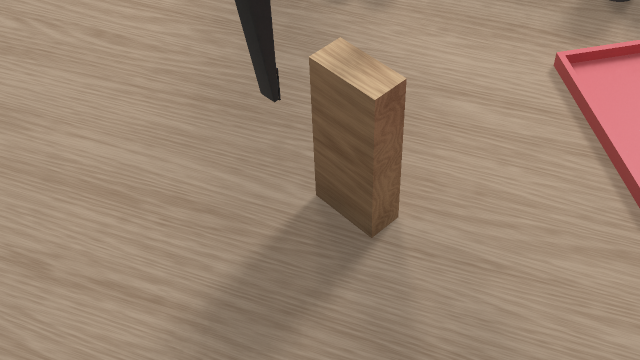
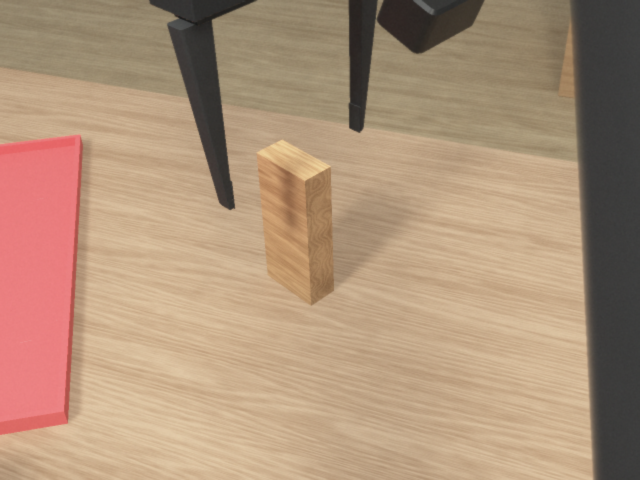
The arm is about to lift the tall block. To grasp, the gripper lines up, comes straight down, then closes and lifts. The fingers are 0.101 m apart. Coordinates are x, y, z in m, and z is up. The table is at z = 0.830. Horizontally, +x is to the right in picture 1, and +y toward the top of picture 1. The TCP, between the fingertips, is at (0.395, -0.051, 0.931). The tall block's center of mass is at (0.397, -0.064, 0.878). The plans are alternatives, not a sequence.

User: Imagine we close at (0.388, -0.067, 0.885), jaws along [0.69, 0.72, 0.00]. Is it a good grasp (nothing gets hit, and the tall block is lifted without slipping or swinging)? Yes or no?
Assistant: Yes

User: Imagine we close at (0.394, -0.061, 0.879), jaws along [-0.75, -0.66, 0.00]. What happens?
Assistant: It's held firmly, and lifts cleanly.

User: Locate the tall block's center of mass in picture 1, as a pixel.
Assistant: (356, 142)
